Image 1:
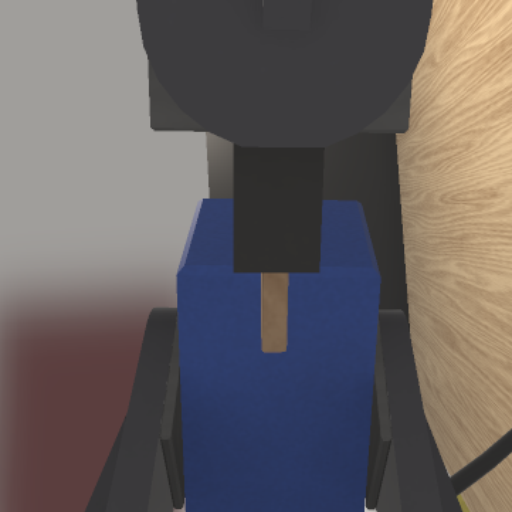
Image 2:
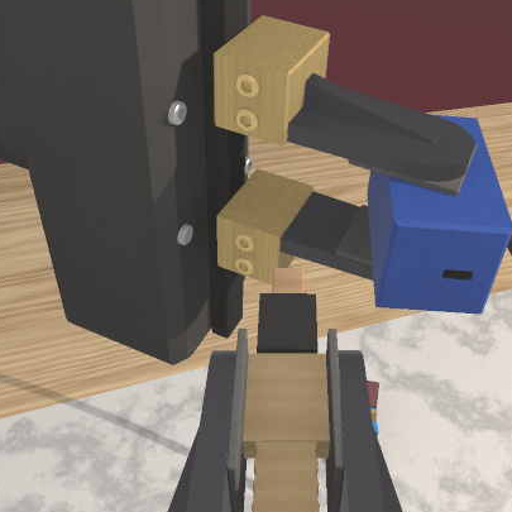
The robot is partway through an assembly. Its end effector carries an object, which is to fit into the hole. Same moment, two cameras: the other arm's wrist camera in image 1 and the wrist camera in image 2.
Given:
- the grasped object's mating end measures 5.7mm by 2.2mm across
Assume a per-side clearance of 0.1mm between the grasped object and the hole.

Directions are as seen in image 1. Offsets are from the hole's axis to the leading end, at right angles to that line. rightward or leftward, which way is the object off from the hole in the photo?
leftward
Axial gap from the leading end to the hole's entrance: 3 mm
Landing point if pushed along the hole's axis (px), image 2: (289,260)

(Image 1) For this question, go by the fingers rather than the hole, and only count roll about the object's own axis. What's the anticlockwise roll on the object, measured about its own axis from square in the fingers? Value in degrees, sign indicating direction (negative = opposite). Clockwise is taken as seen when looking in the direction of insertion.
0
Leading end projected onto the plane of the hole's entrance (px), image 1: (272,364)
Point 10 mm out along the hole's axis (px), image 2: (465,313)

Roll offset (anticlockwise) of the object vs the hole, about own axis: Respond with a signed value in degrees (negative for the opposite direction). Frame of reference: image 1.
3
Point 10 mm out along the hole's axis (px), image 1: (282,150)
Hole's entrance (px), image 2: (457,274)
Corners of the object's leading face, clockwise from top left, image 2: (273,267), (303,267), (302,276), (273,275)
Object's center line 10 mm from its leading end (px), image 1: (274,236)
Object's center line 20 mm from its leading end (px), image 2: (287,356)

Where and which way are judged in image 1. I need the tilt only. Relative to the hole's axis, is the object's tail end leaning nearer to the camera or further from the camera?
Further

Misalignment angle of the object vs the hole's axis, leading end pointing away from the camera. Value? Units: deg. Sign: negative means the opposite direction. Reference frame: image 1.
-2
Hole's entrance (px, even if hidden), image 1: (281,219)

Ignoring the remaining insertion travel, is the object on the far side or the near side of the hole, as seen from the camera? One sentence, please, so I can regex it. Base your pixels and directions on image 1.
It is on the near side.

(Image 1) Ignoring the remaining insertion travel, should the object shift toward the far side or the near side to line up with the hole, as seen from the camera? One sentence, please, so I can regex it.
It should shift toward the far side.
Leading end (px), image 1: (273,336)

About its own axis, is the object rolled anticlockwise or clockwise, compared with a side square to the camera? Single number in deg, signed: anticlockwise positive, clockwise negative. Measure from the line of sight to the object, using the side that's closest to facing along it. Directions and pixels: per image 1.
2
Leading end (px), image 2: (288,271)

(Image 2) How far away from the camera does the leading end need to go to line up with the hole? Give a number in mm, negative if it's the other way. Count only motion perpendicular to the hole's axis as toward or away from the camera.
7

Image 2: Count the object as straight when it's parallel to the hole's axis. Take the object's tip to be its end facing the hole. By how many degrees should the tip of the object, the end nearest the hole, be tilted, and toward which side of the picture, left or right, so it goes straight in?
2° to the right

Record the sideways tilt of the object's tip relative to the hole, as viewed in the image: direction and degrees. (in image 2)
Left, 2°
